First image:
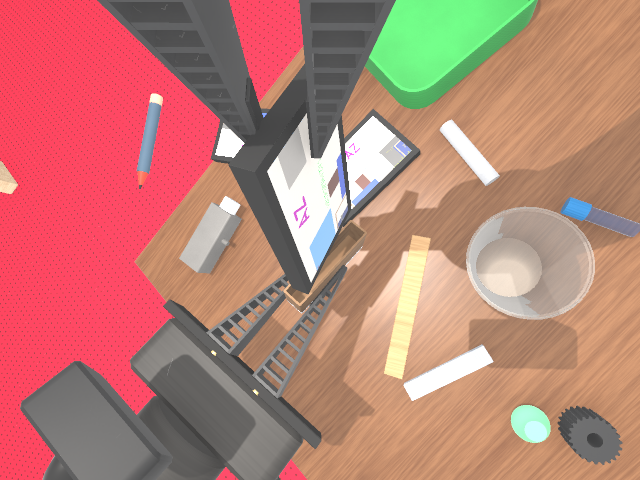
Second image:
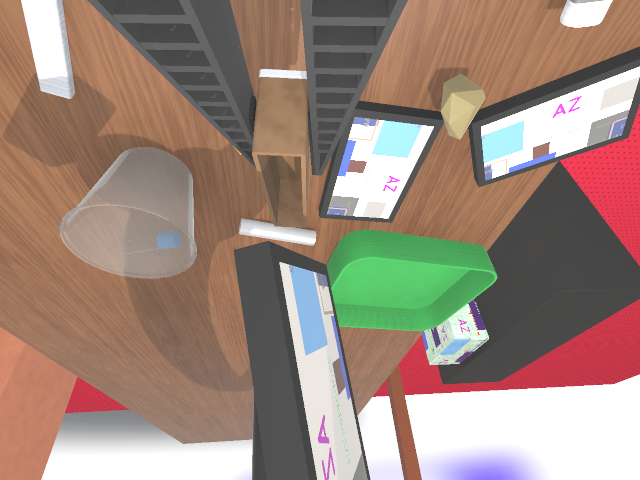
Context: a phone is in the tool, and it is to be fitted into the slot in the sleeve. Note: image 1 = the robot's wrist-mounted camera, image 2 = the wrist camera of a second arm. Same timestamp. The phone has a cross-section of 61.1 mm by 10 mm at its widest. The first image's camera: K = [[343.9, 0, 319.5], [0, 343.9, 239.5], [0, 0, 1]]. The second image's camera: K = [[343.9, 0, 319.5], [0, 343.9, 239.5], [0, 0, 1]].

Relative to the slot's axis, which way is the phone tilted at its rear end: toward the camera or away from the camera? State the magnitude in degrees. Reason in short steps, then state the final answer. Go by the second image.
If it were straight, the phone would be seen about 78° from end-on
It's seen about 79° from end-on
Its rear end leans 79 - 78 = 1° away from the camera, so its tip points toward the camera
Answer: away, 1 degree
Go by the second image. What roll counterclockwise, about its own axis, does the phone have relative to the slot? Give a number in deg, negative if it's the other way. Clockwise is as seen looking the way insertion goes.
17
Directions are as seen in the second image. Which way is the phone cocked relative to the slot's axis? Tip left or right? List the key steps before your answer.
Tip at [290, 259]
50 mm back along its center line: [319, 415]
If it were straight, that would be at [282, 420]
The difference has a component of 37.5 px right
At about 3.26 px/mm, that's 37.5 / 3.26 = 11.5 mm
Its rear end leans asin(11.5 / 50) = 13° that way, so its tip points left
Answer: left
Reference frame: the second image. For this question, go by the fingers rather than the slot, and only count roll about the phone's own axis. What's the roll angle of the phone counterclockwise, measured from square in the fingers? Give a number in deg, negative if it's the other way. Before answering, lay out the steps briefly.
Across its tip, its midline runs from [277, 262] to [304, 255]
Square in the fingers, that would run from [280, 262] to [301, 255]
So it's rolled about 24° clockwise
Answer: -24
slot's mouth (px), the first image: [326, 260]
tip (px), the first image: [323, 246]
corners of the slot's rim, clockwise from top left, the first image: [351, 221], [364, 232], [299, 303], [285, 290]
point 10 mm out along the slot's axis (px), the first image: [327, 255]
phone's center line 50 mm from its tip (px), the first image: [309, 191]
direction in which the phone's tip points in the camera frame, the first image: [0.14, 0.52, 0.84]
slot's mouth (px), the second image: [286, 199]
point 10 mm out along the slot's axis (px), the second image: [284, 226]
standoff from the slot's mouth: 21.7 mm
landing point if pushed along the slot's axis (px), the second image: [294, 199]
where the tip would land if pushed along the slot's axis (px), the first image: [323, 258]
